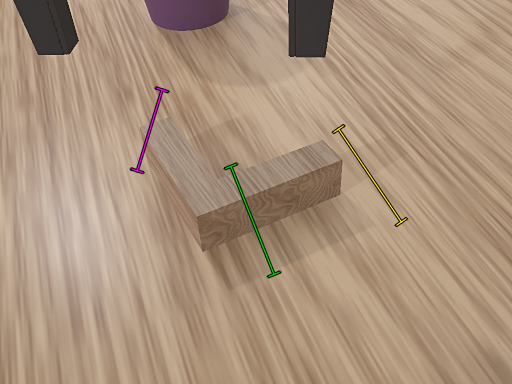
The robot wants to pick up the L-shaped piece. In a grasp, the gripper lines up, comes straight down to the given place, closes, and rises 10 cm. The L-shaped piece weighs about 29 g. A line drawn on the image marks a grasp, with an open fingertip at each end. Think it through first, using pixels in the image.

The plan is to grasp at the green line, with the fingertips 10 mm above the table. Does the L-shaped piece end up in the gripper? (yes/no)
Open fingertips: (230, 166) and (274, 274)
Way in: clear.
The fingers overlap it by 13 mm from their tips.
Width at the pads: 17 mm
Once gripped, the pads press on it about 5° from head-on.
Weight: about 29 g
Center of mass: (226, 182), 17 mm horizontally from the middle of where it's gripped
The pads can hold that.
Answer: yes
